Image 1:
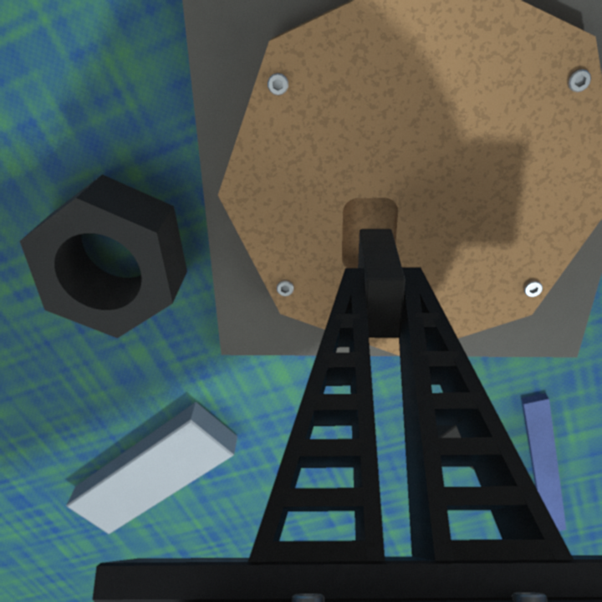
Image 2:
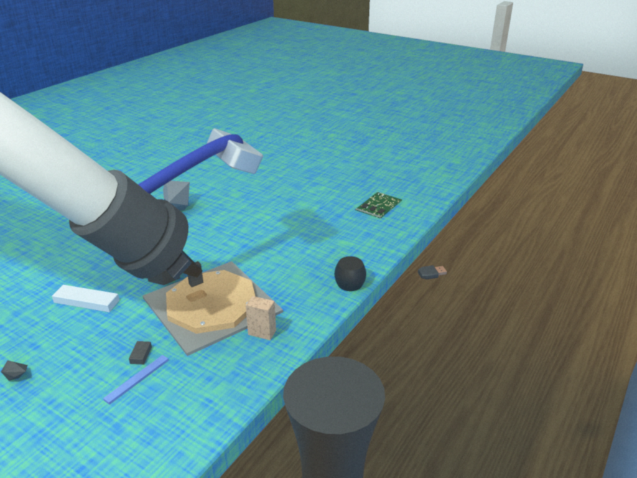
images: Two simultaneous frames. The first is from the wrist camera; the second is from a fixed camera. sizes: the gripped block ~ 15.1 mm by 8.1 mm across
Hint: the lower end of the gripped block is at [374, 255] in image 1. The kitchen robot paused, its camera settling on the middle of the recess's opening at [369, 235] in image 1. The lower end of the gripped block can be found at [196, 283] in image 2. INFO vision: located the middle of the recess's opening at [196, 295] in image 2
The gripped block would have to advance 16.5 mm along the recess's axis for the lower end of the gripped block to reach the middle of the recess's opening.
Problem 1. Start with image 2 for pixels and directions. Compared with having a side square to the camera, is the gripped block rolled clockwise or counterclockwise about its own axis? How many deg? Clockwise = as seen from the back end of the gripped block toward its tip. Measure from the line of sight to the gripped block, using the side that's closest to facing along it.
Can't tell exactly from this view: somewhere between 15 degrees counterclockwise and 45 degrees counterclockwise. A closer look or another angle would help.
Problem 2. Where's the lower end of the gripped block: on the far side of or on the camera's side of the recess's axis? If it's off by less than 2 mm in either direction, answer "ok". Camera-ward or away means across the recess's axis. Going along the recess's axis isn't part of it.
ok
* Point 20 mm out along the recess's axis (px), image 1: [375, 267]
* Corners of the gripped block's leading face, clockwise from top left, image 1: [361, 229], [389, 229], [386, 280], [359, 280]
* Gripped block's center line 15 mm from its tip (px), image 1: [379, 283]
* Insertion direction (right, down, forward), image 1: [0.03, -0.51, 0.86]
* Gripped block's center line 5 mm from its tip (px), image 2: [195, 280]
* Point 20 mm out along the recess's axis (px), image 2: [194, 281]
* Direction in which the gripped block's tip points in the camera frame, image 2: [0.00, 0.84, 0.54]
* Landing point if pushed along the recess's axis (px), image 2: [197, 295]
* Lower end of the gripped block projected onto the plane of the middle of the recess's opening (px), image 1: [369, 230]
